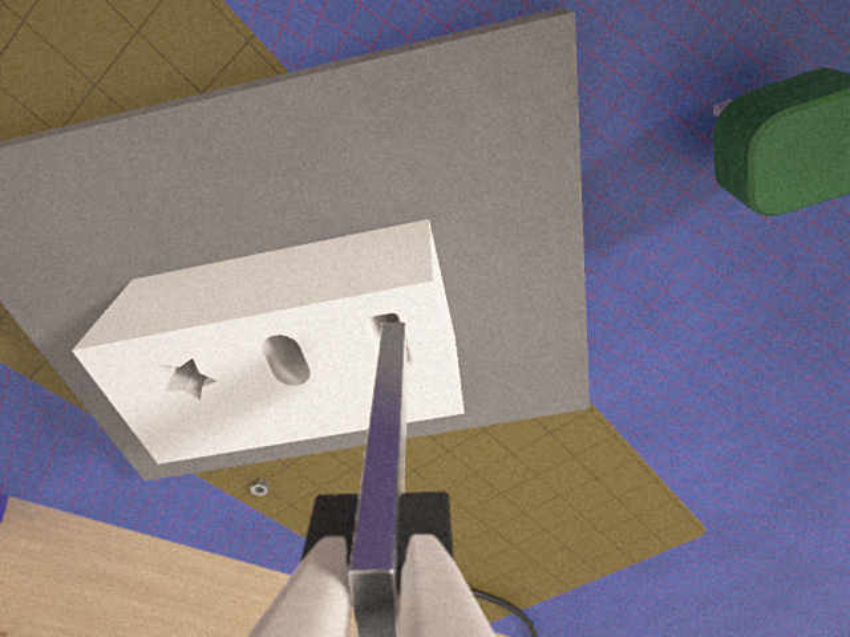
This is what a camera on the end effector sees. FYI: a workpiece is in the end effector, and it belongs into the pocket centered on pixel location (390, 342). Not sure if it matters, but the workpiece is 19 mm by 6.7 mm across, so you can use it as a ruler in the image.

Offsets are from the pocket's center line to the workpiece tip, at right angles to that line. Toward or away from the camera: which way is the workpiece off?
Toward the camera
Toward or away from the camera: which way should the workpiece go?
Away from the camera
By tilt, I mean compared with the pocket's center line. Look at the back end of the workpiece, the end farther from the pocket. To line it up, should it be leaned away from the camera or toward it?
Away
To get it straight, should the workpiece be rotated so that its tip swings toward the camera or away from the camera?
Toward the camera
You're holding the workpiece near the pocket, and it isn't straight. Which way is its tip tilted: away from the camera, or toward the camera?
away
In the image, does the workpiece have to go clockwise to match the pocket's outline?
No.
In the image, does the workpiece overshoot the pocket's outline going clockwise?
Yes.
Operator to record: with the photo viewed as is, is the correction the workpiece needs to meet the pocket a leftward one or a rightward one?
Leftward
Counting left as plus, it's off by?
-2 mm
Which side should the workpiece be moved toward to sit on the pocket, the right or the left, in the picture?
left
